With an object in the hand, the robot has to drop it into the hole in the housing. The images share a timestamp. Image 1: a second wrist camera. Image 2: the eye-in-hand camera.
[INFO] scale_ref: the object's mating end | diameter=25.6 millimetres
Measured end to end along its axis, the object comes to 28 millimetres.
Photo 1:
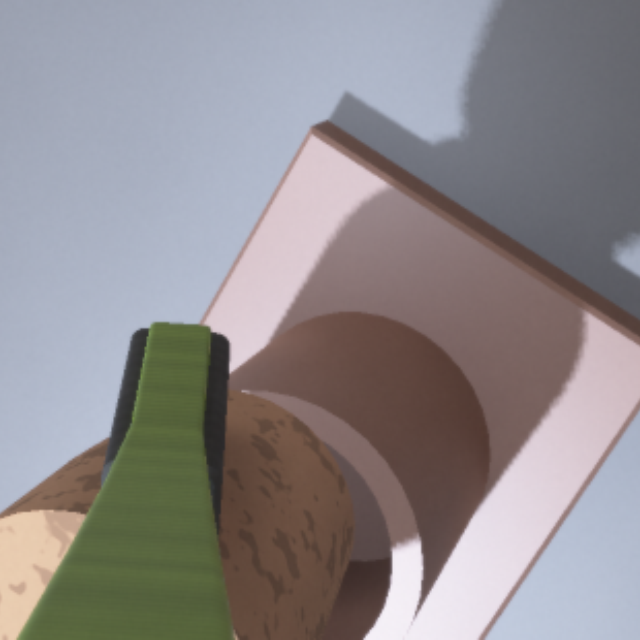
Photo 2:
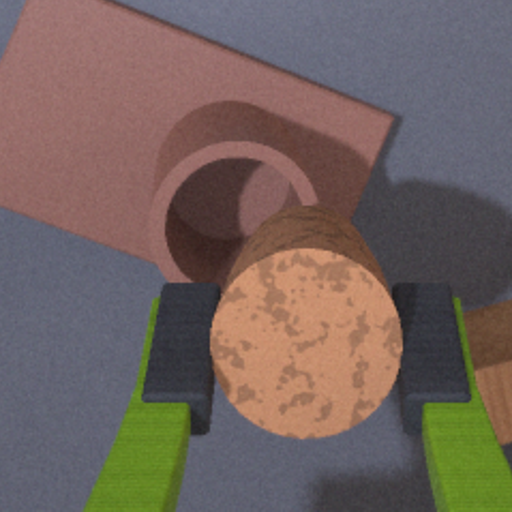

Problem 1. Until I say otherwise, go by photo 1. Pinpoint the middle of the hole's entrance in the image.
x=267, y=545

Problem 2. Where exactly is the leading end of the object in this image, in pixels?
x=237, y=505

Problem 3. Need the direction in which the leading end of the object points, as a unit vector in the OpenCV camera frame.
[0.39, -0.20, 0.90]

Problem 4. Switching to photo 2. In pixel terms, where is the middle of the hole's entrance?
x=235, y=225

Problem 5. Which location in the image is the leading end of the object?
x=306, y=268

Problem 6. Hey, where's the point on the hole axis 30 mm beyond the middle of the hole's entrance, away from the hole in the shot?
x=244, y=292

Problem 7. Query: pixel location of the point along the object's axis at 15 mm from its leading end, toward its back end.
x=306, y=305

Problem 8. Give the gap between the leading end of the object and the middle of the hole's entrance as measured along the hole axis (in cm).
1.7

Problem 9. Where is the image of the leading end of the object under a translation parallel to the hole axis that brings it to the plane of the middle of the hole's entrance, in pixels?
x=295, y=233

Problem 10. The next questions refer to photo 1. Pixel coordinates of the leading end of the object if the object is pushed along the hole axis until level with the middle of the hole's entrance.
x=297, y=444

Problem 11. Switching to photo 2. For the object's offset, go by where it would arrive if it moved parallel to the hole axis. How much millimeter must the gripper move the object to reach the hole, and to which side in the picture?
11 mm to the left

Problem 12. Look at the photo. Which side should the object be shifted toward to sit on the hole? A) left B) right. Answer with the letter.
A

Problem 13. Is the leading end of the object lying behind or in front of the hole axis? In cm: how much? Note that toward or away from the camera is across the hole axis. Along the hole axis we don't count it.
0.4 cm behind

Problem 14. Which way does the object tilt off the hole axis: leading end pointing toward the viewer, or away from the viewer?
away

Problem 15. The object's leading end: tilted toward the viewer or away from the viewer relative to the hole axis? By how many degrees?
3° away

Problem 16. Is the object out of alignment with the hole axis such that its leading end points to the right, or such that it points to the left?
right

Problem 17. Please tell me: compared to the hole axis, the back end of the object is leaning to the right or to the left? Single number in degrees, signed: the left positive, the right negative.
+6

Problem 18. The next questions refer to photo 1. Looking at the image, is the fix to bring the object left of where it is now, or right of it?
The fix is to bring it left.
